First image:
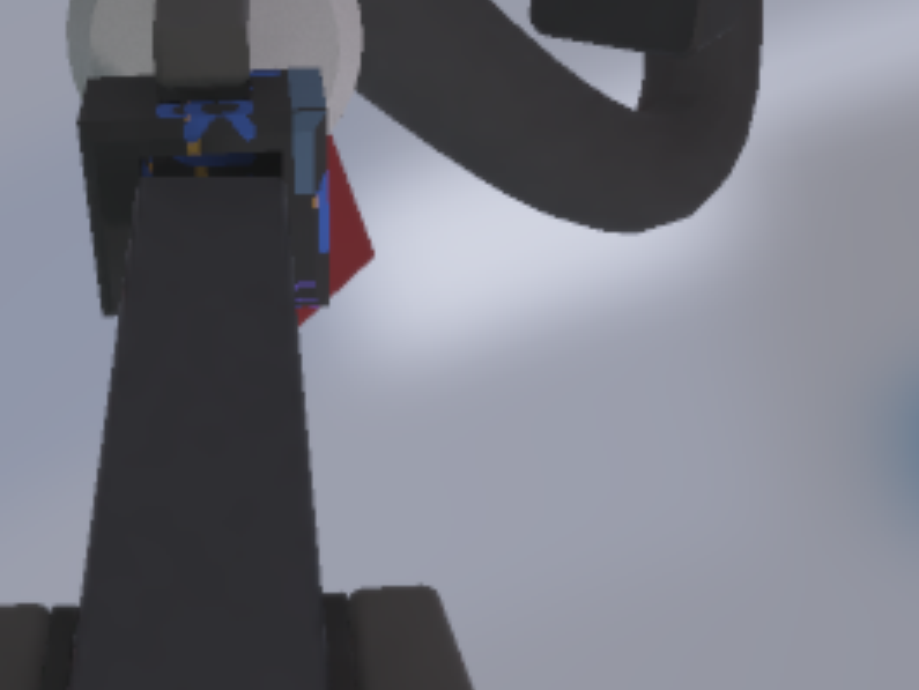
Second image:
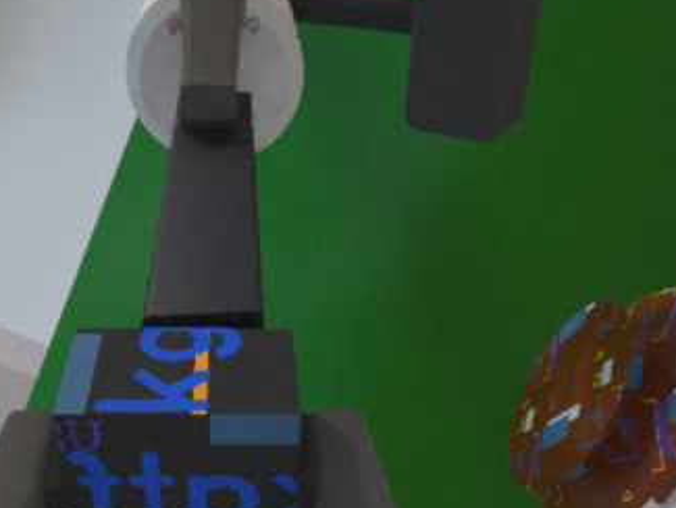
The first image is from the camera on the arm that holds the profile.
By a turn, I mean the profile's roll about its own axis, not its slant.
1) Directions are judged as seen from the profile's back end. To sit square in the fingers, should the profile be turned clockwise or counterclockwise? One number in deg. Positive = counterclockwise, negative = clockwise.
3
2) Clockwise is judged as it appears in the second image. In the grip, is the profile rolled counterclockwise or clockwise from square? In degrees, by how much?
3° counterclockwise
